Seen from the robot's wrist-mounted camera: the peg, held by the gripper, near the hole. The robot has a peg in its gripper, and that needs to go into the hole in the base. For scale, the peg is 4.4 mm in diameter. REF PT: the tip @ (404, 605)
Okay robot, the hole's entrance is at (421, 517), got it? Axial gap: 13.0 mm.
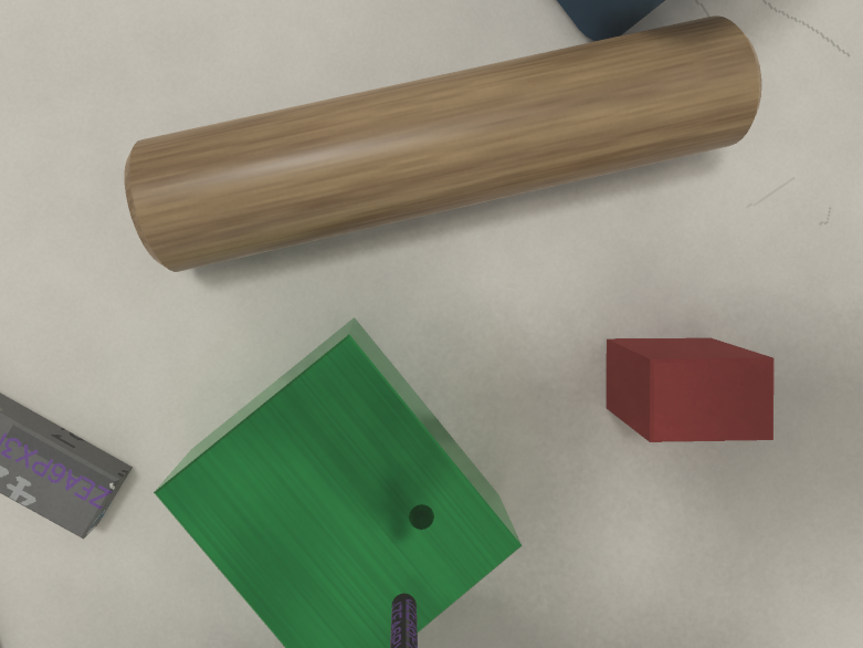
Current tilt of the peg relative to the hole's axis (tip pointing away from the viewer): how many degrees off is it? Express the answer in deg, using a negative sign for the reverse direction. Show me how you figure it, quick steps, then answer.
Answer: Tip at (404, 605)
10 mm back along its center line: (403, 643)
If it were straight, that would be at (406, 645)
The difference has a component of 1.5 px toward the viewer
At about 6.24 px/mm, that's 1.5 / 6.24 = 0.2 mm
Its rear end leans asin(0.2 / 10) = 1° that way, so its tip points away from the viewer
So: 1
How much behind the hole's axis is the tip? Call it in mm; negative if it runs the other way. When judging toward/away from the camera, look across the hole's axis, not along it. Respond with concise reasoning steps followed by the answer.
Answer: Tip at (404, 605), hole at (421, 517)
Gap along the axis ≈ 13.0 mm
Pushed straight in, it lands at (401, 564)
Its miss has a component of 44.8 px away from the viewer
Scale that way ≈ 5.04 px/mm
Offset = 44.8 / 5.04 = 8.9 mm
So: 8.9
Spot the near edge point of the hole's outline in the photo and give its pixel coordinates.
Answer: (420, 504)
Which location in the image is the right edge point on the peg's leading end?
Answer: (416, 604)
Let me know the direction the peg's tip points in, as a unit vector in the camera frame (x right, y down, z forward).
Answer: [-0.01, 0.01, 1.00]
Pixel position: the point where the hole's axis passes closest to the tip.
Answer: (426, 552)
